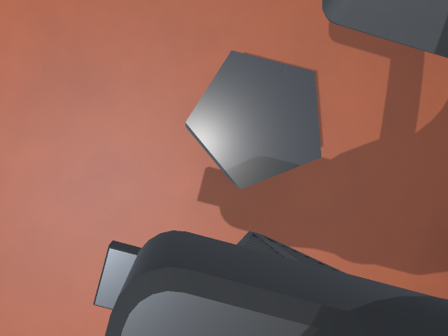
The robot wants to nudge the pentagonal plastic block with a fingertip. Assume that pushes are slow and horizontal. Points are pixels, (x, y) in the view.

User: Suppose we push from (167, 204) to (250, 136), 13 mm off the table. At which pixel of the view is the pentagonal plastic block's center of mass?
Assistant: (252, 120)

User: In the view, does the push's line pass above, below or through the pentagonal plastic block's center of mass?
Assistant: Below it

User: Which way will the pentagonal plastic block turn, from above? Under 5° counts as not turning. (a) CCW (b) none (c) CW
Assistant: a
